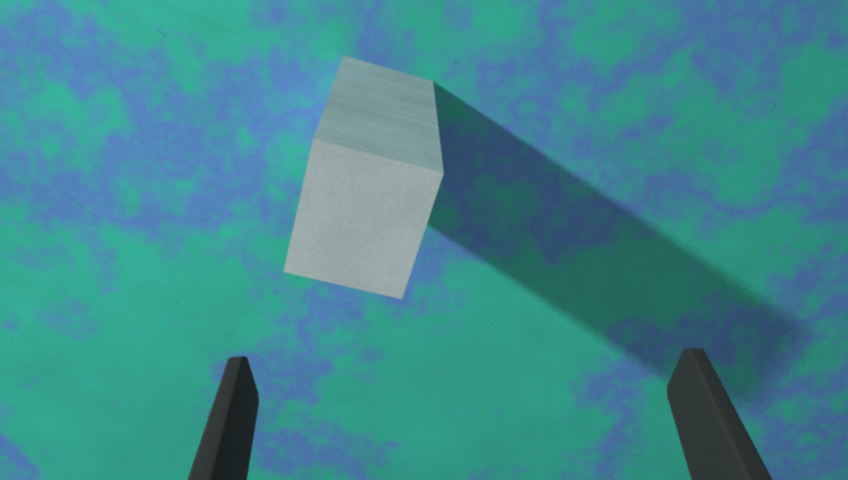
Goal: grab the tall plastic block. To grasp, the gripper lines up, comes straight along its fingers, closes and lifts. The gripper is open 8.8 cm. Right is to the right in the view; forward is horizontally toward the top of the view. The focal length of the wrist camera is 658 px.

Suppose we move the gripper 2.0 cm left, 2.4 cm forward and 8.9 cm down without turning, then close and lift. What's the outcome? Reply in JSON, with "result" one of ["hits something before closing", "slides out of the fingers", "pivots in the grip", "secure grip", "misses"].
{"result": "secure grip"}
